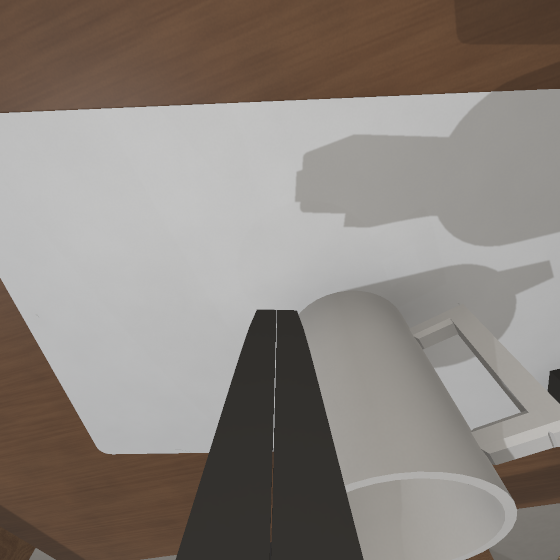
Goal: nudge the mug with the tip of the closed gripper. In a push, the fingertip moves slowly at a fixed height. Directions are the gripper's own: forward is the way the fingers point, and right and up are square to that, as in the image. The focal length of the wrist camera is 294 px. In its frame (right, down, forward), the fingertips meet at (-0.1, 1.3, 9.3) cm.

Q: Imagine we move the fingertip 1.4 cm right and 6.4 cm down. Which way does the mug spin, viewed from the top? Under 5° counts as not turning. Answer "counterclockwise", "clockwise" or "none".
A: counterclockwise
